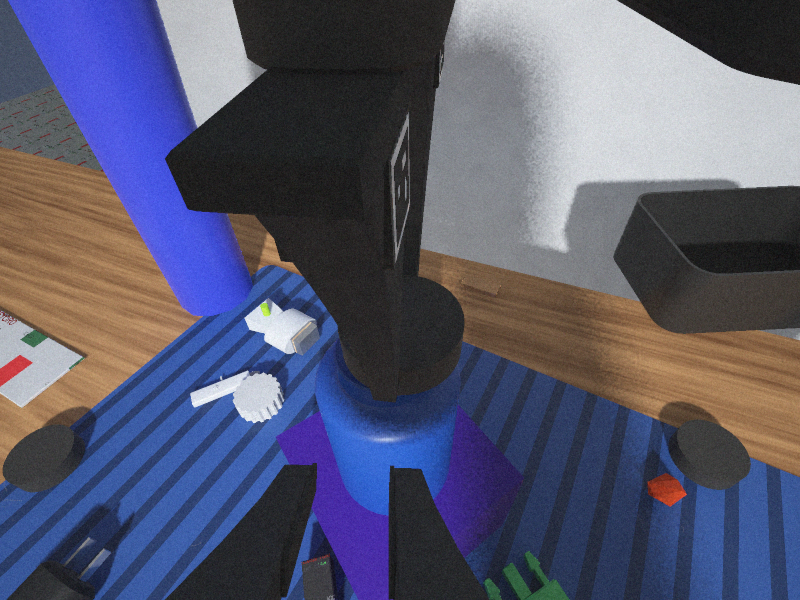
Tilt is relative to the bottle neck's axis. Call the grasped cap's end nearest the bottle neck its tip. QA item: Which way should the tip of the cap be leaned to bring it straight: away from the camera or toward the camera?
The tip should be leaned 1.5° toward the camera.

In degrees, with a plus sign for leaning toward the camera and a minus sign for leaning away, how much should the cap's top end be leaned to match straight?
-1.5°

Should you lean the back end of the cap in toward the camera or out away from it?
away

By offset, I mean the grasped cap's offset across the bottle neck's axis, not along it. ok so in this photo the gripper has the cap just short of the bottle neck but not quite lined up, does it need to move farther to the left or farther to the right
farther to the left

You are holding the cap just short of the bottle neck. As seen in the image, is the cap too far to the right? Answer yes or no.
Yes

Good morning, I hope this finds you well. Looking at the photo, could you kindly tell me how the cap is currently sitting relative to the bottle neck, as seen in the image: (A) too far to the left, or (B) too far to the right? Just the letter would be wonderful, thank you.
B
